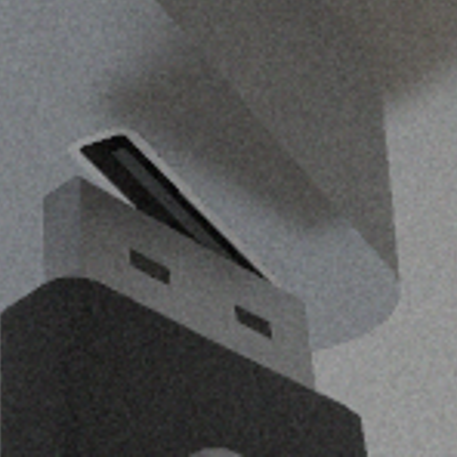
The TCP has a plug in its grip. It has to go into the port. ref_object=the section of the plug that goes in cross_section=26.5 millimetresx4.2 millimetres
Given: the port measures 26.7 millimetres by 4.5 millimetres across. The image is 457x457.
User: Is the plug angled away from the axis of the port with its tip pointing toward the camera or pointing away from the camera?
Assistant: away
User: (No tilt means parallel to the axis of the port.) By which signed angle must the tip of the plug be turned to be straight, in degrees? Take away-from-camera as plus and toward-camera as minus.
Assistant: -3°
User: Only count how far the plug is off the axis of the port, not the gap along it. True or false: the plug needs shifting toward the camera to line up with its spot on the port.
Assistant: False
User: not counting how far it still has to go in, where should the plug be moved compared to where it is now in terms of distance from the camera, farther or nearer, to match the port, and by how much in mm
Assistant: farther, 4.6 mm
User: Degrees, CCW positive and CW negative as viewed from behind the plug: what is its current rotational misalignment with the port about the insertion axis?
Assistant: 15°
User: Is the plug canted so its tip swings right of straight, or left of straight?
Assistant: Left
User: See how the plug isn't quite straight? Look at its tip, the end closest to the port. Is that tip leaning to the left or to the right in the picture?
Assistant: Left
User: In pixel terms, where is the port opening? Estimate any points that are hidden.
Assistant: (181, 222)
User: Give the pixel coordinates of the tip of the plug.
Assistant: (178, 252)
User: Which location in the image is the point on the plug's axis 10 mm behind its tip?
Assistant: (187, 352)
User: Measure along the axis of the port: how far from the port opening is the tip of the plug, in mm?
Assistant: 6.3 mm
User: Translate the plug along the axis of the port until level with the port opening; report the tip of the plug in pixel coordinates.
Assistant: (179, 190)
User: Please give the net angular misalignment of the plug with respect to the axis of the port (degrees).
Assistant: 5
